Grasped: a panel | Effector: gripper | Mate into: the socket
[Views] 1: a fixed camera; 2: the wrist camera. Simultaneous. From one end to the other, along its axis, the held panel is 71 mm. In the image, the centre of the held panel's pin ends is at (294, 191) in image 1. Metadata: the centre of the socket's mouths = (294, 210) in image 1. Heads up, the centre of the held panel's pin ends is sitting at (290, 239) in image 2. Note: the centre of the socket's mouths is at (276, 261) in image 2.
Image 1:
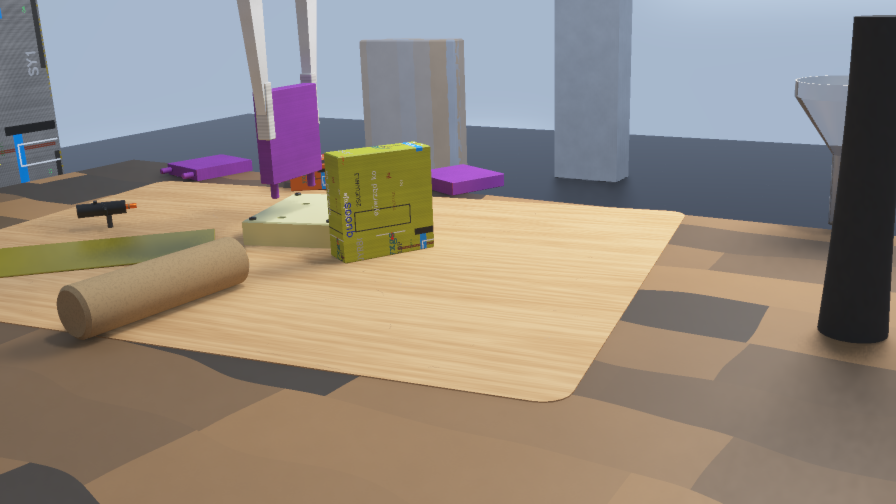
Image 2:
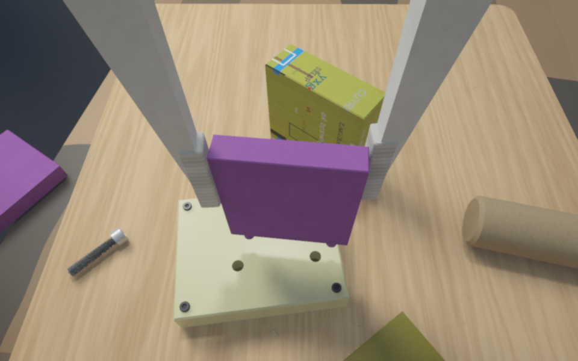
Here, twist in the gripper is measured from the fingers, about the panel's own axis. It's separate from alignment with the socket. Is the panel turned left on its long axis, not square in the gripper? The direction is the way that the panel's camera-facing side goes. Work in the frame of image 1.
yes
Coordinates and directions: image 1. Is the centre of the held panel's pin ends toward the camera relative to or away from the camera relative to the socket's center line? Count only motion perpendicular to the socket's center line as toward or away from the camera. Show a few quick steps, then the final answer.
Image 1: tip at (294, 191), socket at (294, 210)
Image 2: tip at (290, 239), socket at (276, 261)
Let g be the gap along the axis, d the offset away from image 1's camera, and s the offset to the right in image 1
s ≈ 1.0 mm
In image 1 it looks 12.5 mm out along the axis: 0.97 g + 0.23 d = 12.5
In image 2 it looks 7.5 mm across the axis (right is positive): -0.9 d - 0.43 s = 7.5
Solving: g = 15.0 mm, d = -8.8 mm
So: toward
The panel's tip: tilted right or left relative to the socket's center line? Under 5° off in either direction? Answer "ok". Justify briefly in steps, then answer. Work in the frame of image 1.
Tip at (294, 191)
50 mm back along its center line: (287, 118)
If it were straight, that would be at (287, 118)
The difference has a component of 0.0 px right
At about 1.52 px/mm, that's 0.0 / 1.52 = 0.0 mm
Its upper end leans asin(0.0 / 50) = 0° that way
So: ok
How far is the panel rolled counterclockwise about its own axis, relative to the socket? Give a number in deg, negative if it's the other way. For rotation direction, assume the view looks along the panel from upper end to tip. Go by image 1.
-13
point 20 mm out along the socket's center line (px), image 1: (291, 182)
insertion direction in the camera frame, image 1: [0.03, 0.96, 0.28]
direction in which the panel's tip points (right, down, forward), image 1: [0.03, 0.96, 0.28]
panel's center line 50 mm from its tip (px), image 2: (289, 184)
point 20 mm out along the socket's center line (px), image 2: (275, 245)
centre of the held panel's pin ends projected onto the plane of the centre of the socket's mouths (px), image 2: (290, 250)
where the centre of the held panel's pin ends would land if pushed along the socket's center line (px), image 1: (295, 213)
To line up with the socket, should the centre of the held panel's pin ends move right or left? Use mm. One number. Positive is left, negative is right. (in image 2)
7.3
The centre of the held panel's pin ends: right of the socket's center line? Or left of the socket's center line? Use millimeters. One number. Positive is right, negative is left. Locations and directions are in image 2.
7.3
